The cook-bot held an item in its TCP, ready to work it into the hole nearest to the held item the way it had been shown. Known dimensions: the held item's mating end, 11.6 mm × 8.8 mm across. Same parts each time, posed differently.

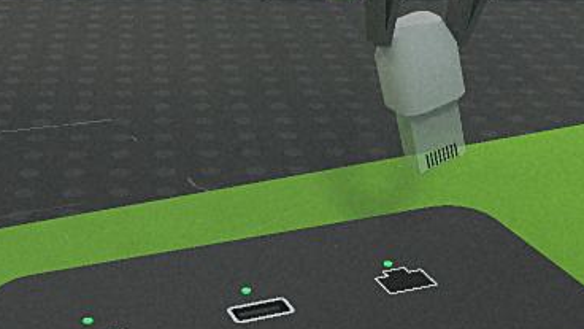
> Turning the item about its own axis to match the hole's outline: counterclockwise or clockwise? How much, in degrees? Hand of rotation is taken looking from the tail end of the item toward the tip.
Counterclockwise, 2 degrees

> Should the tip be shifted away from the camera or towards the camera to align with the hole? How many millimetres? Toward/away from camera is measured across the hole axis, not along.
Towards, 2.2 mm

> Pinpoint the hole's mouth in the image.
(405, 281)

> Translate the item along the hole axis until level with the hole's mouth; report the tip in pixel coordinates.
(421, 278)

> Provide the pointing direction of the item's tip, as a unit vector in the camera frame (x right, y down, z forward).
[0.25, 0.82, 0.52]

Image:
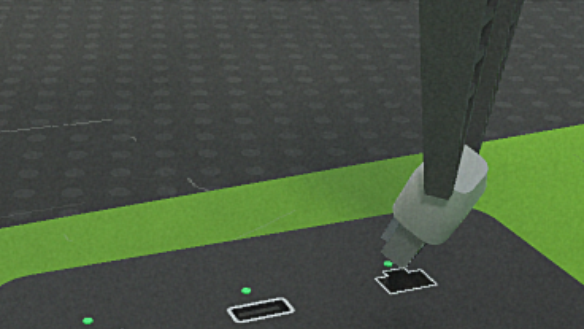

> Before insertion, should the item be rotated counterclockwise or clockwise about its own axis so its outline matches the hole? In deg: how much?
Clockwise, 33 degrees

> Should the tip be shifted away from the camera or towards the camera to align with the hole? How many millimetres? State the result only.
Away, 2.9 mm

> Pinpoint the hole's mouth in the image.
(405, 281)

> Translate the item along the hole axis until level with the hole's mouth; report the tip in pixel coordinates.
(400, 287)

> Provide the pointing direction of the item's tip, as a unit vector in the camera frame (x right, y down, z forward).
[-0.21, 0.50, 0.84]

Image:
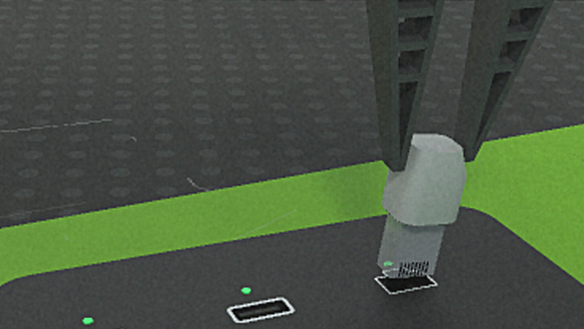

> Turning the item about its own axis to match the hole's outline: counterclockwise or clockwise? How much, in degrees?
Counterclockwise, 2 degrees

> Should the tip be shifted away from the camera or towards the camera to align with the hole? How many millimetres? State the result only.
Towards, 1.5 mm

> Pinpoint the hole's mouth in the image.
(405, 281)

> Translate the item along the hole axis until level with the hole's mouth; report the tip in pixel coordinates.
(403, 278)

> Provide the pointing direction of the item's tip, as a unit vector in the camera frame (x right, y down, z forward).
[-0.13, 0.88, 0.46]

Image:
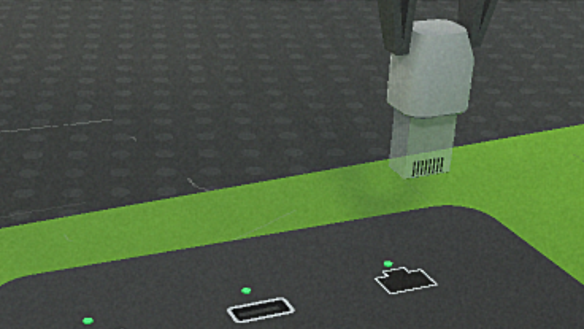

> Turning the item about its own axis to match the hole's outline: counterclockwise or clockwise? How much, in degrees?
0 degrees

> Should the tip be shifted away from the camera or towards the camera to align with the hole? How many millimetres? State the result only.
0.0 mm

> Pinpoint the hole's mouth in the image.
(405, 281)

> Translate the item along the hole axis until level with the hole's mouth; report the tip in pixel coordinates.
(405, 281)

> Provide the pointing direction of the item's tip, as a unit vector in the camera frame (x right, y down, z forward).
[-0.03, 0.88, 0.48]

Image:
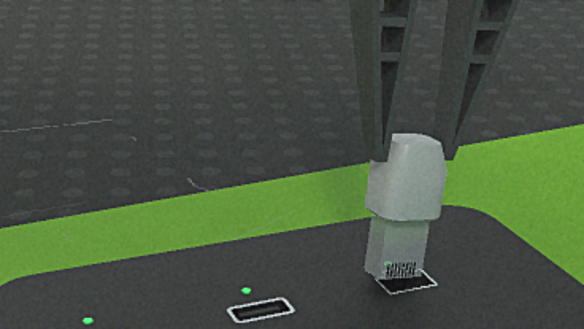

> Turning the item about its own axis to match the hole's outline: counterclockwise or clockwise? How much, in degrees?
0 degrees

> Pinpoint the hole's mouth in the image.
(405, 281)

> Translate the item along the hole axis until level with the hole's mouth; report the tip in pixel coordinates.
(391, 280)

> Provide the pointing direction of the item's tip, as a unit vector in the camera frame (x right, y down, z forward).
[-0.10, 0.94, 0.33]

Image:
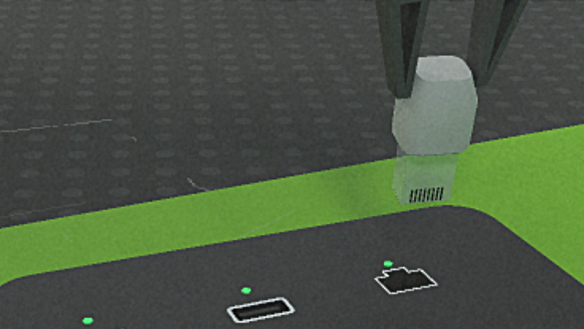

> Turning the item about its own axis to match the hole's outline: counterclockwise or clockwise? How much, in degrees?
Counterclockwise, 12 degrees

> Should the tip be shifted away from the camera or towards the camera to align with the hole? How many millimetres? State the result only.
Towards, 1.9 mm

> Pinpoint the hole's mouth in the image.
(405, 281)

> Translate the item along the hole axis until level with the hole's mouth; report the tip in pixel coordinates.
(410, 278)

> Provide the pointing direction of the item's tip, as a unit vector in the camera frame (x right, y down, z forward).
[-0.03, 0.77, 0.64]
